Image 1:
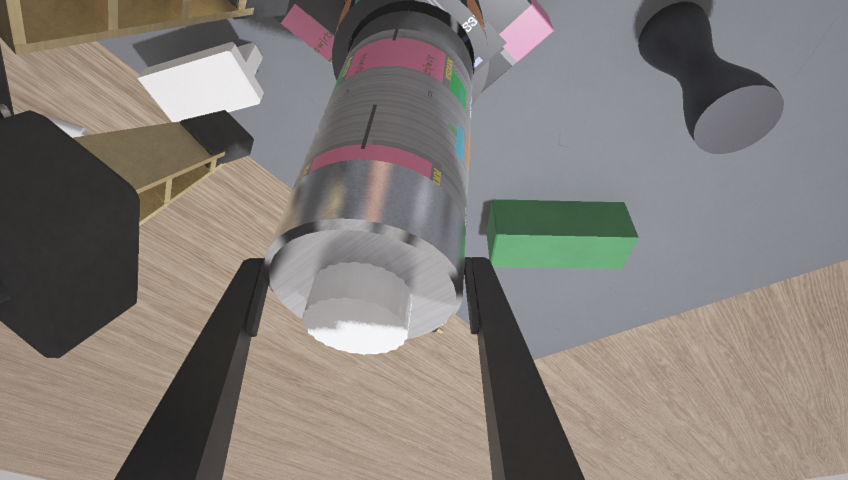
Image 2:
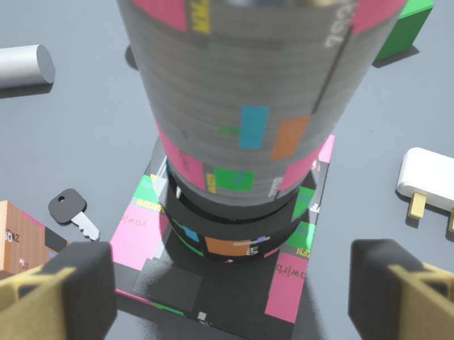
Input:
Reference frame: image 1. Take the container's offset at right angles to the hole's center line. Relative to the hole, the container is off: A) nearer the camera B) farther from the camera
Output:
B
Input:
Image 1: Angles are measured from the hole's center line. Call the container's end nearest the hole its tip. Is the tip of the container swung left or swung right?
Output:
It's swung right.
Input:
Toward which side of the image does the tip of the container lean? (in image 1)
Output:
Right
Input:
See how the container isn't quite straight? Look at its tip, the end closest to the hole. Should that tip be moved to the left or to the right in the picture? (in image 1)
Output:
Left
